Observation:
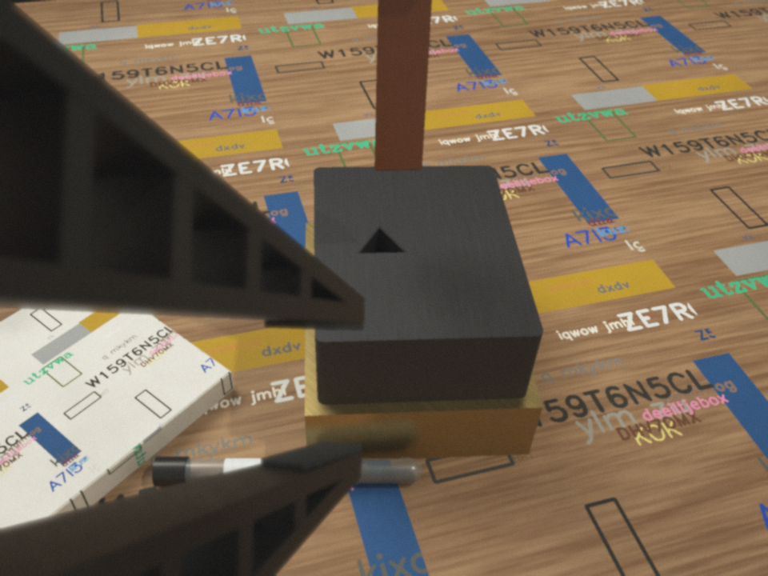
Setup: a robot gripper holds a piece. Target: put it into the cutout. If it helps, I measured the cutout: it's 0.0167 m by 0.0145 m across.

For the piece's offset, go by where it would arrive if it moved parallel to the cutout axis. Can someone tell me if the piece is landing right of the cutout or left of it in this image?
It's landing right of it.
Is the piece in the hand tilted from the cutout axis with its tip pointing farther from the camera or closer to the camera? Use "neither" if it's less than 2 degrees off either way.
closer
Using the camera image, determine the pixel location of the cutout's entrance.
(381, 243)
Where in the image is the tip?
(396, 165)
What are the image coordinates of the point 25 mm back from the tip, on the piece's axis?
(399, 91)
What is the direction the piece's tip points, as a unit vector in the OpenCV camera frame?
[-0.02, 0.83, 0.55]
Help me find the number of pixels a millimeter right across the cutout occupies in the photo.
2.7
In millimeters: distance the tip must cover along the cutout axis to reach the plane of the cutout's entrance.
34.6 mm
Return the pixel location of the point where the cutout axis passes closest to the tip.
(384, 163)
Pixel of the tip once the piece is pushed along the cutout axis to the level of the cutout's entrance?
(392, 245)
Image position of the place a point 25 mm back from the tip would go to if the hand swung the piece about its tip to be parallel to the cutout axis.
(400, 98)
